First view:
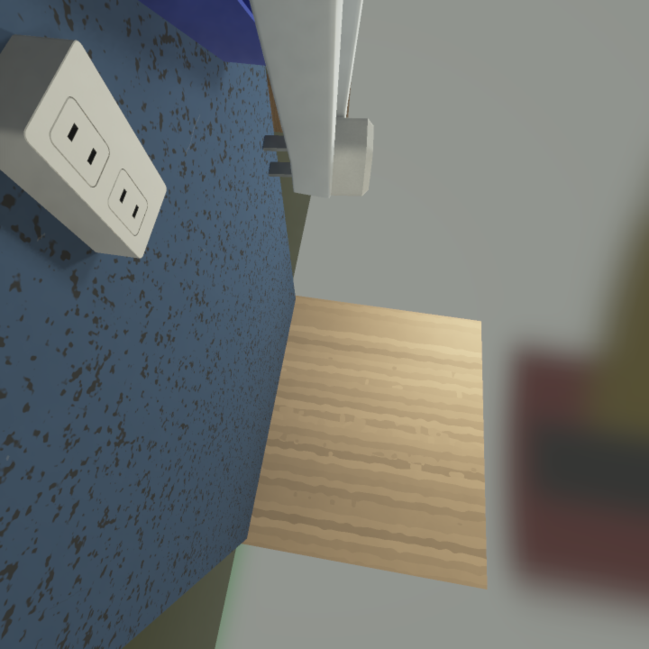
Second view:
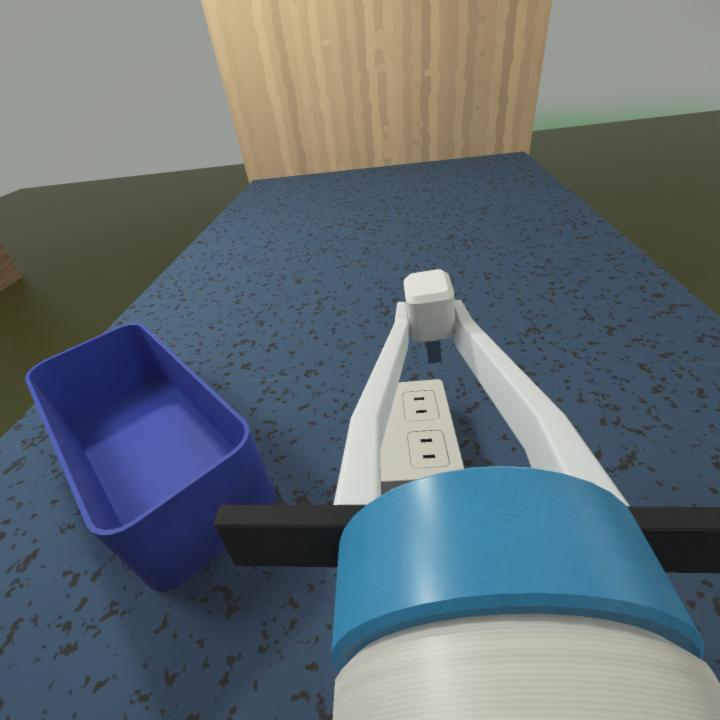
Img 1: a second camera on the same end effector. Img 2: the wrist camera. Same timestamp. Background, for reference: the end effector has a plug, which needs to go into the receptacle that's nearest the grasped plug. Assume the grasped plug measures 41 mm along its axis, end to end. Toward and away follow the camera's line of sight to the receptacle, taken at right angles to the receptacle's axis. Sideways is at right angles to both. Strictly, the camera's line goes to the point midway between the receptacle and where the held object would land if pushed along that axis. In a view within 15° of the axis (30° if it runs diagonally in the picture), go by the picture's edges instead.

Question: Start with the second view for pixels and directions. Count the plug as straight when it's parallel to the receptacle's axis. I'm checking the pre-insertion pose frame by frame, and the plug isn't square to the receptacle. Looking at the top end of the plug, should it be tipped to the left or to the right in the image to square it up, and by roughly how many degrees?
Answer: To the right, about 4°
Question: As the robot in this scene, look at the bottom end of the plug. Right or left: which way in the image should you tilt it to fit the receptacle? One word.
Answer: left
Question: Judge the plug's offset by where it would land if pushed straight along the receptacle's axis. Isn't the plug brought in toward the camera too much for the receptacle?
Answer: Yes
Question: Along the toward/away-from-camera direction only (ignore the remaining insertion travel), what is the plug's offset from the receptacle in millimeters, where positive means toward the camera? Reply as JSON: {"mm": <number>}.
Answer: {"mm": 6}
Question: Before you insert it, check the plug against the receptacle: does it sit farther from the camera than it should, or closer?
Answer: Closer
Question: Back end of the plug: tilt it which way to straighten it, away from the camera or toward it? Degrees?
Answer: Away from the camera, 3°
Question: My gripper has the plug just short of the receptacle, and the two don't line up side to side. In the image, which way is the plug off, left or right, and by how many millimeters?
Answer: Right, 2 mm
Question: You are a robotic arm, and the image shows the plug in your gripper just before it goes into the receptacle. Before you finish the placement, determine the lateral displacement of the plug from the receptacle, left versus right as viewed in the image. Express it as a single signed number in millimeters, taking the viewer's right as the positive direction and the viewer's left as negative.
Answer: +2 mm
